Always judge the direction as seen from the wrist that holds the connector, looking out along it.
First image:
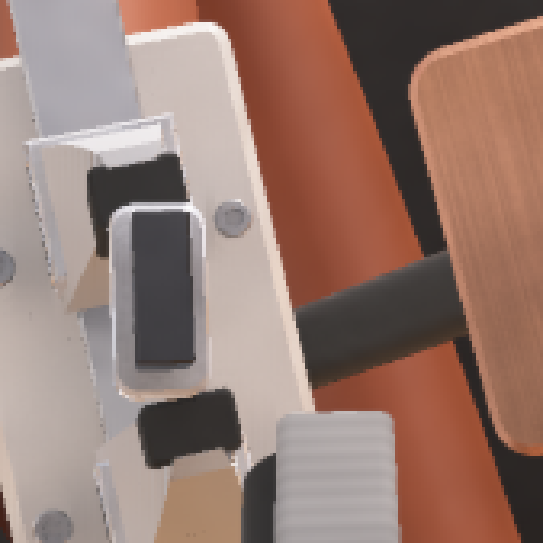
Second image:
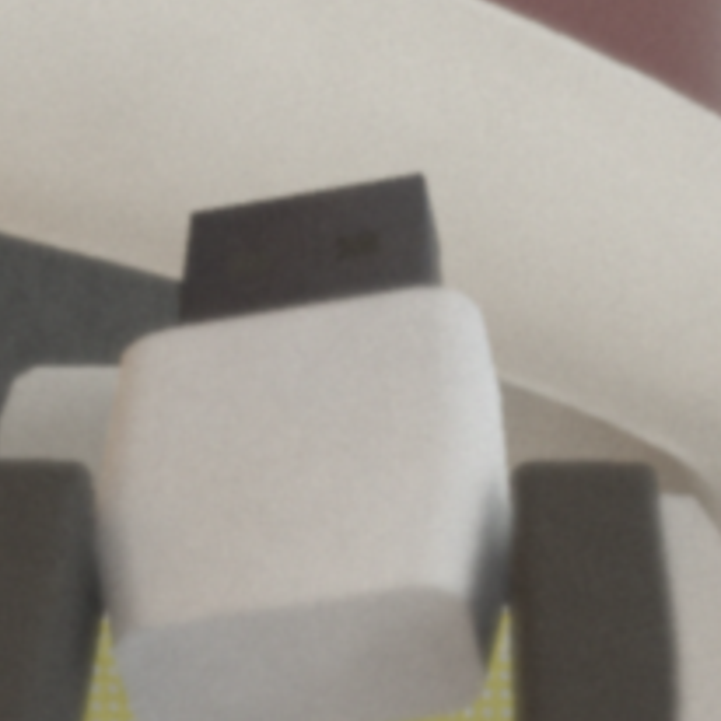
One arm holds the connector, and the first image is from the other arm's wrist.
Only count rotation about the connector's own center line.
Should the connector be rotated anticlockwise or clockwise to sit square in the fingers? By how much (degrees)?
Clockwise, 10.2 deg

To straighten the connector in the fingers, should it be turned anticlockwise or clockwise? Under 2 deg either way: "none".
Clockwise
